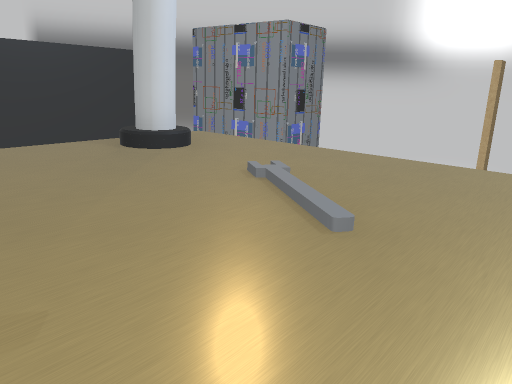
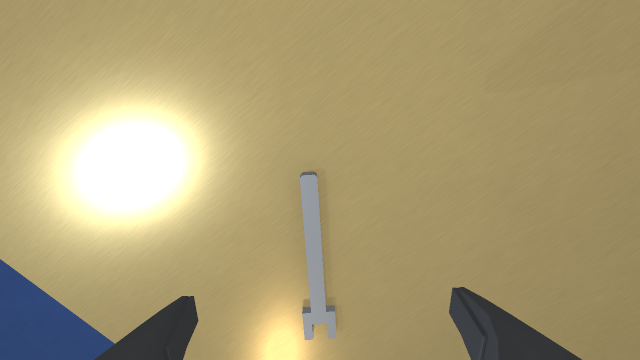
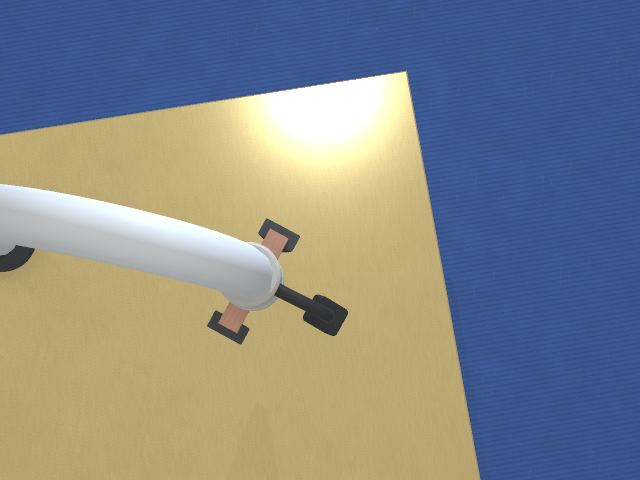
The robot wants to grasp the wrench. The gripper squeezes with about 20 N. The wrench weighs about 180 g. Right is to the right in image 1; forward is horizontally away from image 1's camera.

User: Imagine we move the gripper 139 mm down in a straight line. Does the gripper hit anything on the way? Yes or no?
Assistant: No
